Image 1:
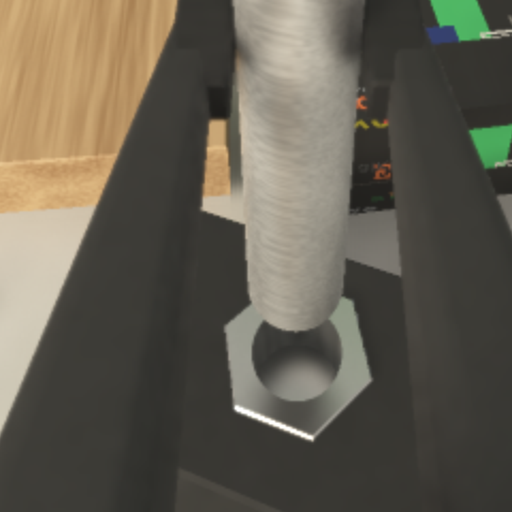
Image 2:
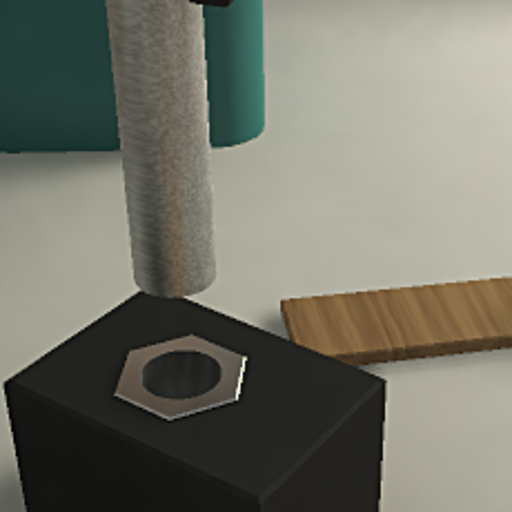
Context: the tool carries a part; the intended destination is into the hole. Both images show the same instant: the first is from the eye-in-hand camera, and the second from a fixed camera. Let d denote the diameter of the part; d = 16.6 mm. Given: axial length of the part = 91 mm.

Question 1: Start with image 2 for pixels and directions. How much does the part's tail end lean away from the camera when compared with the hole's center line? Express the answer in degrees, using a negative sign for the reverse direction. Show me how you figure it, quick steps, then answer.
If it were straight, the part would be seen about 57° from end-on
It's seen about 58° from end-on
Its tail end leans 58 - 57 = 1° away from the camera, so its leading end points toward the camera
So: 1

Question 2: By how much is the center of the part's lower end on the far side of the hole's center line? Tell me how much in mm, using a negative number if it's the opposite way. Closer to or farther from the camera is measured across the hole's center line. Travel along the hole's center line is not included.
-0.1
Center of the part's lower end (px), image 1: (295, 281)
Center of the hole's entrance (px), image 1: (296, 350)
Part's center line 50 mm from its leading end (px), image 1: (297, 96)
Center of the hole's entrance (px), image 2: (181, 374)
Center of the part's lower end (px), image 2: (175, 275)
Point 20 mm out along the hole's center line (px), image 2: (175, 297)
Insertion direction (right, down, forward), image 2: [-0.06, 0.82, 0.56]
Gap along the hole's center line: 25.6 mm
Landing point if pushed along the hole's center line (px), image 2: (182, 374)
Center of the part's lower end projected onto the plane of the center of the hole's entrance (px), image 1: (295, 350)
